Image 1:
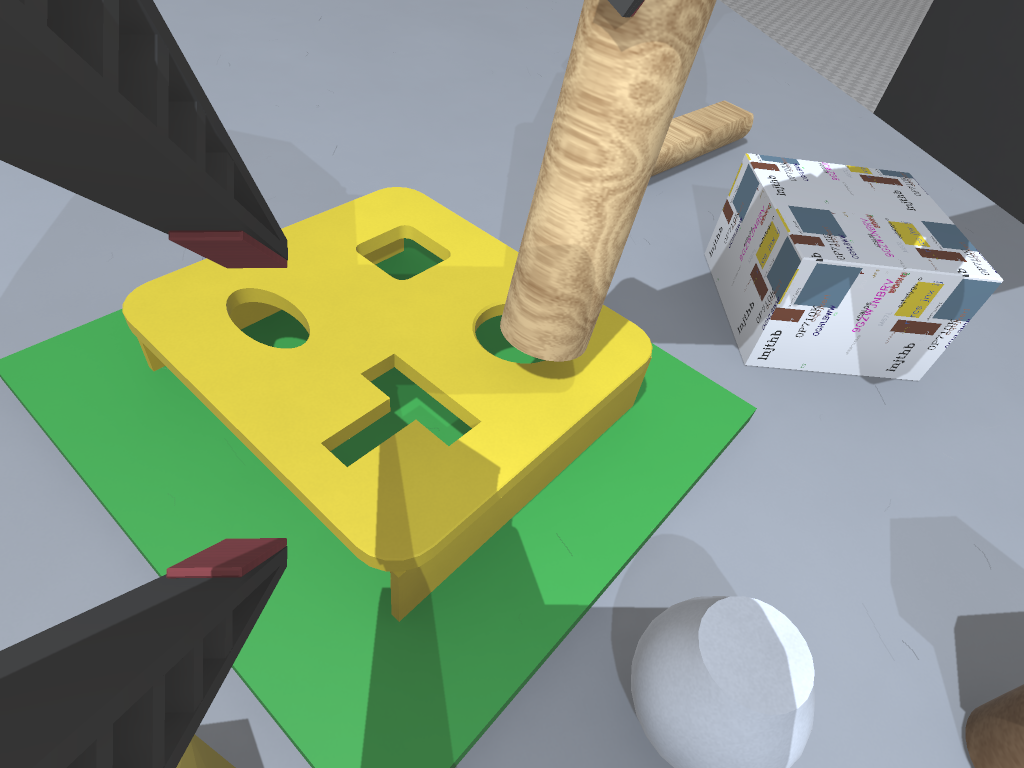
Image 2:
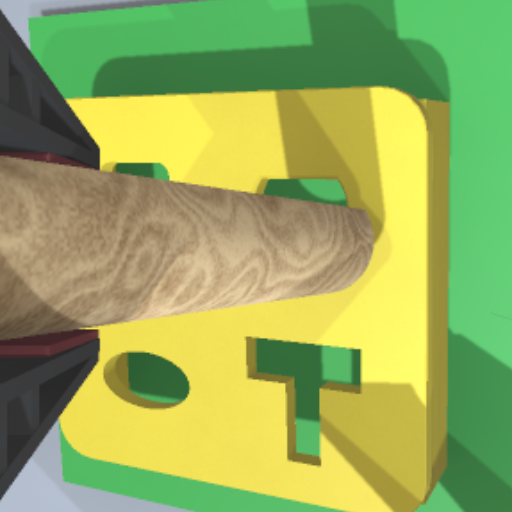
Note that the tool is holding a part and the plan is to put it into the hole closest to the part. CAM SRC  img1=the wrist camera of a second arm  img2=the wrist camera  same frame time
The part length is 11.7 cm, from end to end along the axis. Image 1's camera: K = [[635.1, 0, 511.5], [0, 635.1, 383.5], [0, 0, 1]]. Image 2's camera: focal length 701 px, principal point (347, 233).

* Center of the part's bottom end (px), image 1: (544, 333)
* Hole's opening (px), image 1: (519, 330)
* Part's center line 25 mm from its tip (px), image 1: (567, 260)
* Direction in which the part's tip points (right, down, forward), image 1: [-0.22, 0.76, 0.61]
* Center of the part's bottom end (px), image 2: (324, 240)
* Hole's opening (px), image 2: (298, 211)
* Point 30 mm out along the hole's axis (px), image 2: (242, 225)
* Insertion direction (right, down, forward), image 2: [0.38, -0.14, 0.91]
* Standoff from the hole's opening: 11.0 mm
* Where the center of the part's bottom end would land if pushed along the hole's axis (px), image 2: (341, 234)
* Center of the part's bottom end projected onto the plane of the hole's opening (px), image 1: (538, 359)

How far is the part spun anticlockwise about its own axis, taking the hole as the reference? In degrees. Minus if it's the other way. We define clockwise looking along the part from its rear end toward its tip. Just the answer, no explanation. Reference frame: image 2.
3

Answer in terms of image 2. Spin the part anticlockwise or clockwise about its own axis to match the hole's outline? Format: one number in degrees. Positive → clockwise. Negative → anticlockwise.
3

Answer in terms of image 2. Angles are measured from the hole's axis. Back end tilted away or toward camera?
toward

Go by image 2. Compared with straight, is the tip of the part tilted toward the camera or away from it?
The tip is tilted 3° away from the camera.

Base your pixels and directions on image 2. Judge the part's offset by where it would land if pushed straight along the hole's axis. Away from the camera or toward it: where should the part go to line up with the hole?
Away from it

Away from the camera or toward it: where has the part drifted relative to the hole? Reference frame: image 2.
Toward it

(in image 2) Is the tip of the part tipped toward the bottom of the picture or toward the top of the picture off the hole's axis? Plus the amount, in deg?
9° down

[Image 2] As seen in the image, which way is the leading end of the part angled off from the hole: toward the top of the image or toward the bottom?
bottom

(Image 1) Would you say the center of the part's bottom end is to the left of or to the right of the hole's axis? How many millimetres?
7.6 mm right

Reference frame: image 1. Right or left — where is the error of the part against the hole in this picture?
Right
